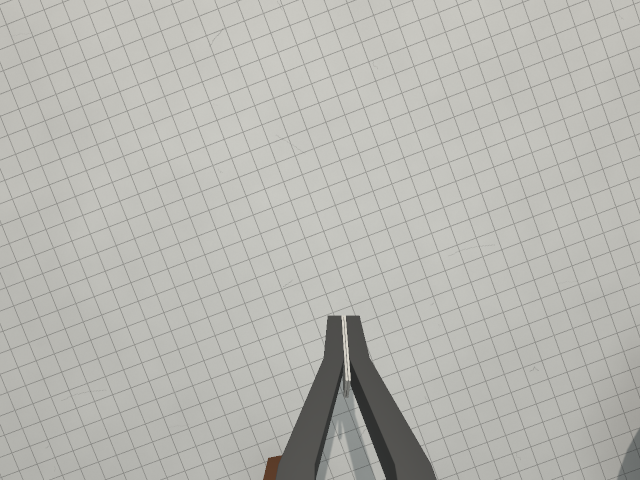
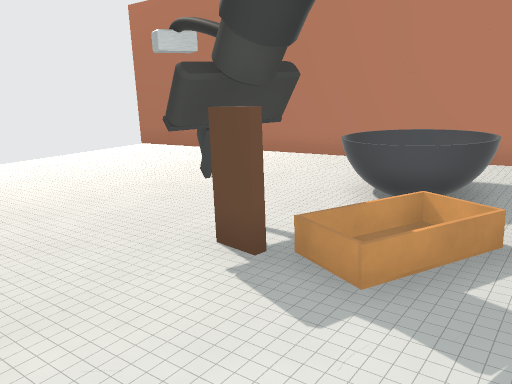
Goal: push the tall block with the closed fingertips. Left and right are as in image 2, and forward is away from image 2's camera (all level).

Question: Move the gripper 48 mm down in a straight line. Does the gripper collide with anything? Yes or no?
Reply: Yes
